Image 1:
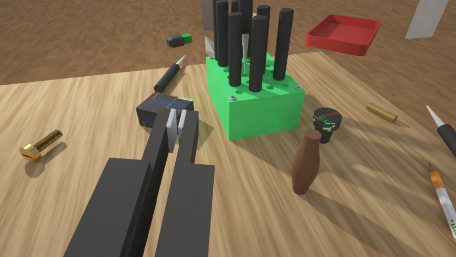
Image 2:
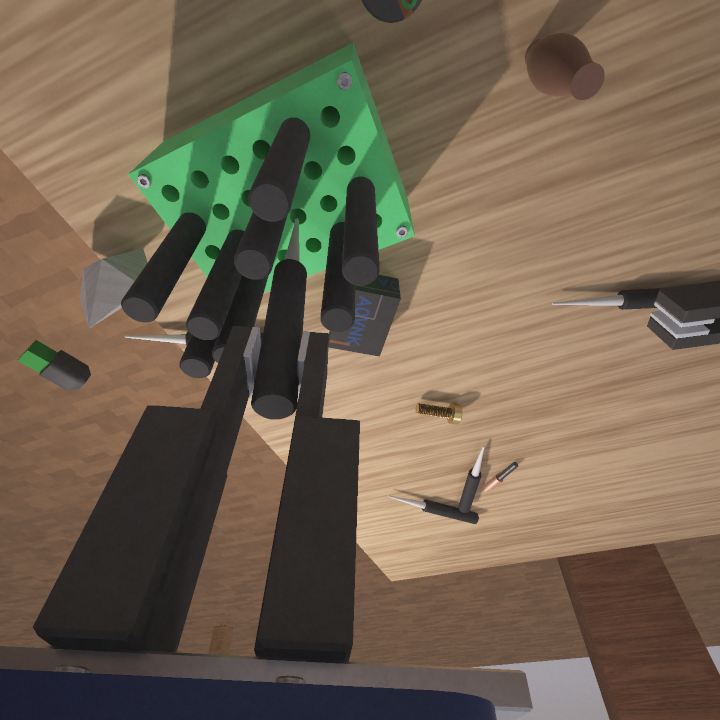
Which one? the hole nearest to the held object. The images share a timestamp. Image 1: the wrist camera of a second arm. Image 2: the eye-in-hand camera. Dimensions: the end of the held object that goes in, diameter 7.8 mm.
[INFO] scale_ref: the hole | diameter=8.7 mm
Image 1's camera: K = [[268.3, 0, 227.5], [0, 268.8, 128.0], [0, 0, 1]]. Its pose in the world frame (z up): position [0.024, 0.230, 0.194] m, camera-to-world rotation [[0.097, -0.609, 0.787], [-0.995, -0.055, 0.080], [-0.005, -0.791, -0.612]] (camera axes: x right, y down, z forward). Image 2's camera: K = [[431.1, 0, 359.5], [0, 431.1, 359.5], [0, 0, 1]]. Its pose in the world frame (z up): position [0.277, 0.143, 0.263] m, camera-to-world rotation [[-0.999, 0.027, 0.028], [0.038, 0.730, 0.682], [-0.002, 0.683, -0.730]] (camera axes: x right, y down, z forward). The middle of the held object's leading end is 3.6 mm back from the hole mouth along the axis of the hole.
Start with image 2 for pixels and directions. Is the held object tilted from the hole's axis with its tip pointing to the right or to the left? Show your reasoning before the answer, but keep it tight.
Tip at (297, 219)
50 mm back along its center line: (290, 274)
If it were straight, that would be at (284, 272)
The difference has a component of 6.4 px to the right
At about 2.41 px/mm, that's 6.4 / 2.41 = 2.7 mm
Its rear end leans asin(2.7 / 50) = 3° that way, so its tip points to the left
Answer: left
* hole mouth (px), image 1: (245, 75)
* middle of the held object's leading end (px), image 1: (245, 72)
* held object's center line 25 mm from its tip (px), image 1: (245, 52)
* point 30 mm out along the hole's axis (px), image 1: (245, 50)
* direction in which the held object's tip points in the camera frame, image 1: [0.03, 0.76, 0.65]
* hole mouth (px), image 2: (298, 216)
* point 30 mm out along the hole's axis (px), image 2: (291, 245)
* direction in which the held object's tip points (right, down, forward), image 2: [-0.05, -0.70, 0.71]
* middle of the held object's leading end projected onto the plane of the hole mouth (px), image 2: (297, 216)
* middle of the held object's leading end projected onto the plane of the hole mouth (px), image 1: (245, 75)

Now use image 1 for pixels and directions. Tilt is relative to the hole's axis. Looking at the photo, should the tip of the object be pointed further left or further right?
It should be pointed further left.
